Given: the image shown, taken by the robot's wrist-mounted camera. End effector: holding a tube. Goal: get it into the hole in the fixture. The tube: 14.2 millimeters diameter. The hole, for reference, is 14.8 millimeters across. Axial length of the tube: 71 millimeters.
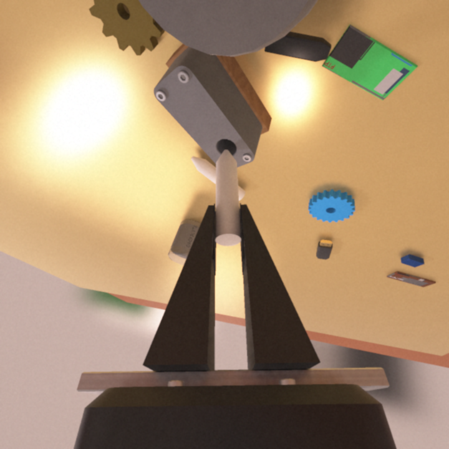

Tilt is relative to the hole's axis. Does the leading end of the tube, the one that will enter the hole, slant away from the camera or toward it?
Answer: away

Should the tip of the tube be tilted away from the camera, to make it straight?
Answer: No

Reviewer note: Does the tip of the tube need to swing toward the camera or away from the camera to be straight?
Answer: The tip needs to swing 5° toward the camera.

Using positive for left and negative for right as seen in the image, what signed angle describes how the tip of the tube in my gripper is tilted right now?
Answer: 14°
